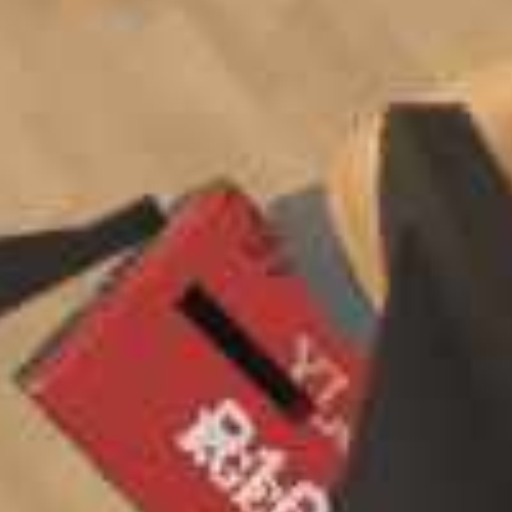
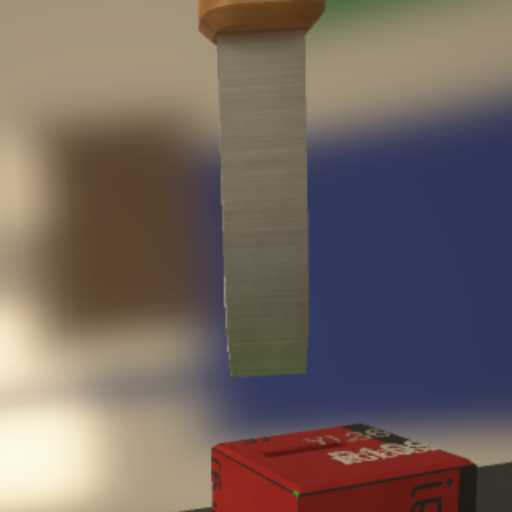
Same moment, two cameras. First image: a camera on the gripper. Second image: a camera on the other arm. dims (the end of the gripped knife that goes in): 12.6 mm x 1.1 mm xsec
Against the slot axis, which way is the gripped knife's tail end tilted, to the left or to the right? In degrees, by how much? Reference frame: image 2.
0.9° left

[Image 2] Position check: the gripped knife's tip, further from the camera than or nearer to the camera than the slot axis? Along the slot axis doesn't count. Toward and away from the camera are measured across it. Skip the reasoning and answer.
Further

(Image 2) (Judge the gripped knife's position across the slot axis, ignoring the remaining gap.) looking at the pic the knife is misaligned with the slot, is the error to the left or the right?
to the left

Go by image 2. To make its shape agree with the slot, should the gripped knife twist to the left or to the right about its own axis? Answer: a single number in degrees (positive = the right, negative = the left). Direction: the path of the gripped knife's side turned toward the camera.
19.9

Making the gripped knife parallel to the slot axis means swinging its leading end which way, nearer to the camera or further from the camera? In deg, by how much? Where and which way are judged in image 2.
2.0° further

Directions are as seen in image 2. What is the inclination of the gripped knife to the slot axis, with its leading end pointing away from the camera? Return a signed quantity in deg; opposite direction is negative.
-2.0

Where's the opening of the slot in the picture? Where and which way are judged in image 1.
(248, 355)

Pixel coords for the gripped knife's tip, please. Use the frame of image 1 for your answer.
(301, 273)

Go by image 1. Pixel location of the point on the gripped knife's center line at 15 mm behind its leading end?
(339, 267)

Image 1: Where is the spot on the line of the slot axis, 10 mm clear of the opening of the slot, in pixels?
(265, 358)

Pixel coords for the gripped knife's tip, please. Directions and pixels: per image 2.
(268, 375)

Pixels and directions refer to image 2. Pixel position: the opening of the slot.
(306, 448)

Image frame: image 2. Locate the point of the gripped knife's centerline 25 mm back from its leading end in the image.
(264, 210)

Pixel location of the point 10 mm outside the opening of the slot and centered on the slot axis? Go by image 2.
(306, 382)

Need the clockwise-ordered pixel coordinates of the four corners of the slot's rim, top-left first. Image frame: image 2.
(260, 452), (340, 440), (351, 444), (269, 456)

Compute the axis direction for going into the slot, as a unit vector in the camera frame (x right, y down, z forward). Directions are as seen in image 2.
[0.04, 0.98, 0.18]

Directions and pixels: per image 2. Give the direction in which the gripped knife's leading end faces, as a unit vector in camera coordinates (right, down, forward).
[0.05, 0.99, 0.15]

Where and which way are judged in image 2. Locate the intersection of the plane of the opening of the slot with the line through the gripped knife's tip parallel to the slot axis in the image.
(268, 439)

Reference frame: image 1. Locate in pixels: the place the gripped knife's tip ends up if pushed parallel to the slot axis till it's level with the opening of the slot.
(282, 274)
